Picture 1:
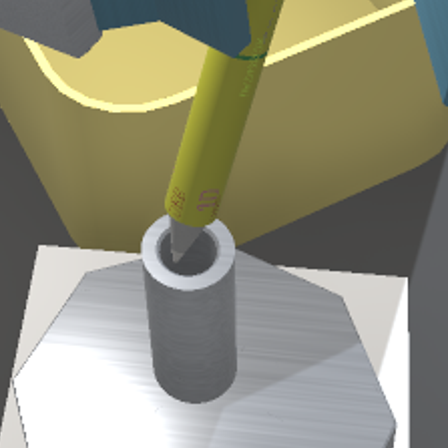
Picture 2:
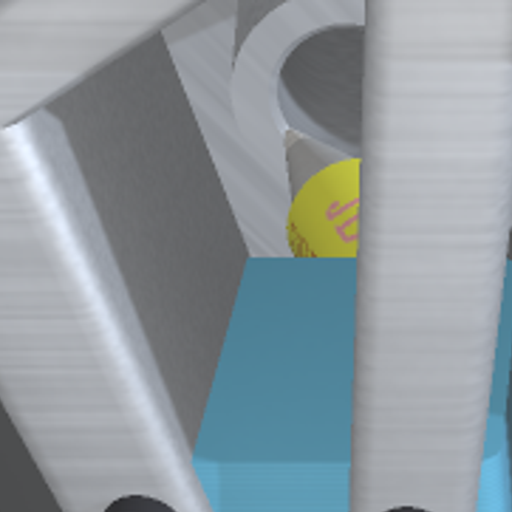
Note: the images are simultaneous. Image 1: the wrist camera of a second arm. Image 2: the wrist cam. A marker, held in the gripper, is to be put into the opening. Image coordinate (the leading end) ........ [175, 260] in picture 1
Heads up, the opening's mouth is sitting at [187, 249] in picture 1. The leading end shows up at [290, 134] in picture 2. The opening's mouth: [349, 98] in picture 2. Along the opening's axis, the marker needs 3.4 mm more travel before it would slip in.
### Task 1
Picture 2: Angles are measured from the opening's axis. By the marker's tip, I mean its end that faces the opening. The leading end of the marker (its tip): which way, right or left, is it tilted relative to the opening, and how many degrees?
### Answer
Left, 21°
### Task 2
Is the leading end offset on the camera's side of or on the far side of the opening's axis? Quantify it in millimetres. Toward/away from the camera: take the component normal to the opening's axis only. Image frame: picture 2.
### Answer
far side, 2.2 mm
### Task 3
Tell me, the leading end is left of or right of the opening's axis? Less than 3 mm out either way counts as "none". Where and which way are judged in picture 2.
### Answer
left
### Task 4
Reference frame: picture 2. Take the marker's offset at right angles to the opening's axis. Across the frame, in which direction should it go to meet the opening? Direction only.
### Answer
right
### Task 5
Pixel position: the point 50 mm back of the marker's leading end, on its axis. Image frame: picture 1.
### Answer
[227, 85]
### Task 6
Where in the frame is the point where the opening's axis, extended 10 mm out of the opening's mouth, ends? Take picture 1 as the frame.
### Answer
[186, 224]
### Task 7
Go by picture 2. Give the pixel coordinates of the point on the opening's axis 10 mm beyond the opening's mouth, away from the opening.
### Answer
[349, 154]
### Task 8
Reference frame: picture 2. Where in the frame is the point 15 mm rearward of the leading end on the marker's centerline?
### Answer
[348, 215]
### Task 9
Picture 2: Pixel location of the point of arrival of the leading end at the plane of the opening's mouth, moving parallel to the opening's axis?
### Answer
[290, 116]
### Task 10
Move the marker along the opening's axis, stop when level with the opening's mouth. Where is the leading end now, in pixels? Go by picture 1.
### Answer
[176, 268]
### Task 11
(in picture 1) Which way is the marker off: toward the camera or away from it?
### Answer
Toward the camera, 5.0 mm.
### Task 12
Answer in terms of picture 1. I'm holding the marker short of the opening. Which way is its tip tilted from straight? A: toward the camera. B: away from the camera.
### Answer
A
